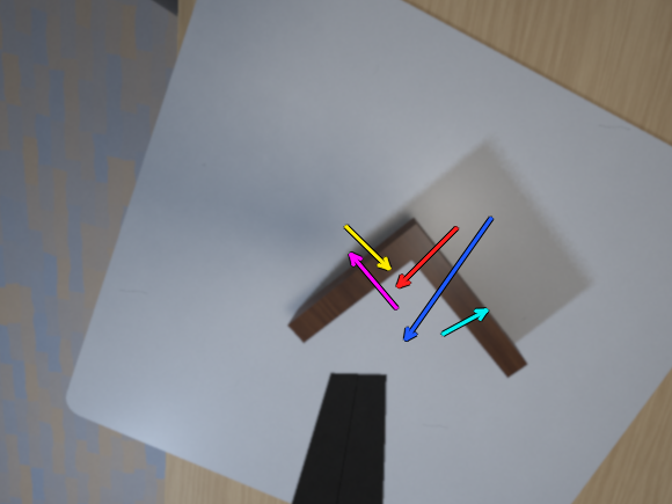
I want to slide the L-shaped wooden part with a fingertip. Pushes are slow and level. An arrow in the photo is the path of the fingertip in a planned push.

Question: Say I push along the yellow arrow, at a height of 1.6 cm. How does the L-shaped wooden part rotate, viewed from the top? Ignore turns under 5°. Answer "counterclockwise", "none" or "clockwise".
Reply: none
